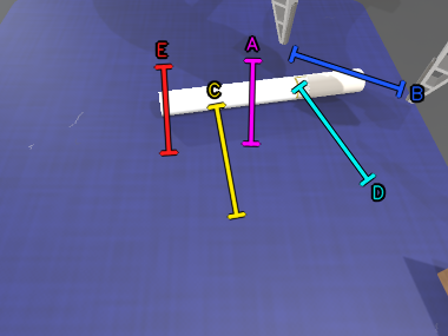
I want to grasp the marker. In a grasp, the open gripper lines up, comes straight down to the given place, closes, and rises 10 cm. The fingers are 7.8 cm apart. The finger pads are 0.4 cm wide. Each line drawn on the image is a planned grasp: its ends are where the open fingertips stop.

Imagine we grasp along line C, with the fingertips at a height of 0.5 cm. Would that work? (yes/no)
no
